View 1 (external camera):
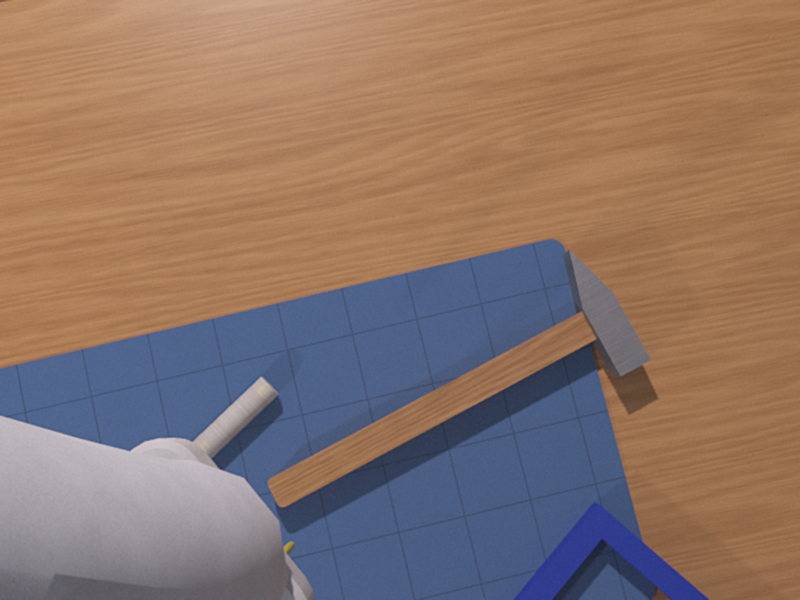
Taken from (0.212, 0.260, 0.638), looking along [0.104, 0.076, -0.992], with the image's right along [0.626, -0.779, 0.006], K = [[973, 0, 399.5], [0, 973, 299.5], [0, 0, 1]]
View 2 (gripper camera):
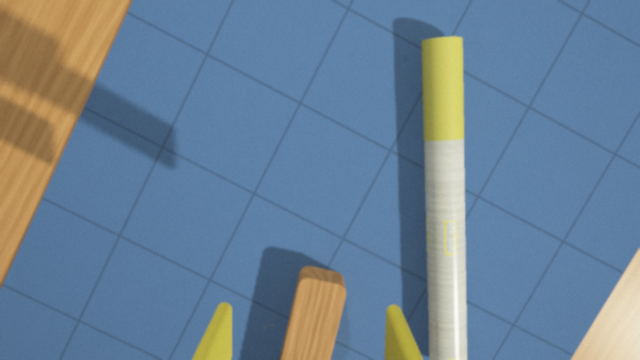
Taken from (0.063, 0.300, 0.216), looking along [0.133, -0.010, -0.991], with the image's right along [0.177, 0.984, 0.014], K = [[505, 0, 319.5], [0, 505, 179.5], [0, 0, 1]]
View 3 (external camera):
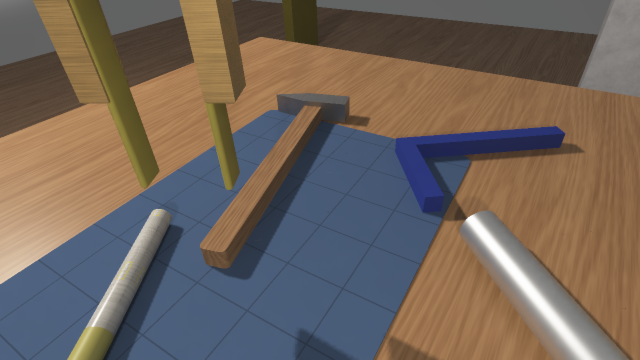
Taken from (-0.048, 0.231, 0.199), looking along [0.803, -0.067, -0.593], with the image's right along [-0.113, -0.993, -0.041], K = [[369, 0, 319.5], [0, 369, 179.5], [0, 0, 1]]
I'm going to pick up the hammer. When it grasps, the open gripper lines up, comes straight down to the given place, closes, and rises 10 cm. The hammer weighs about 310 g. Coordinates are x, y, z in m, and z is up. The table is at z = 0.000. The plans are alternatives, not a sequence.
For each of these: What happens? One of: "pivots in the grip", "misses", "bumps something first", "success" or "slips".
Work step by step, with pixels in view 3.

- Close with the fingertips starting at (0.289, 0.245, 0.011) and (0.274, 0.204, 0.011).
Open fingertips: (277, 136) and (317, 140)
Their height above the table: 0.011 m
Way in: clear.
The fingers overlap it by 0.006 m from their tips.
Width at the pads: 0.019 m
Once gripped, the pads press on it head-on.
Weight: about 310 g
Center of mass: (313, 114), 0.057 m horizontally from the middle of where it's gripped
The pads can hold that.
Answer: success

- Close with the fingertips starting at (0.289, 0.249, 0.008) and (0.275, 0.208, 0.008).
Open fingertips: (273, 138) and (313, 142)
Their height above the table: 0.008 m
Way in: clear.
The fingers overlap it by 0.008 m from their tips.
Width at the pads: 0.020 m
Once gripped, the pads press on it head-on.
Weight: about 310 g
Center of mass: (313, 114), 0.058 m horizontally from the middle of where it's gripped
The pads can hold that.
Answer: success
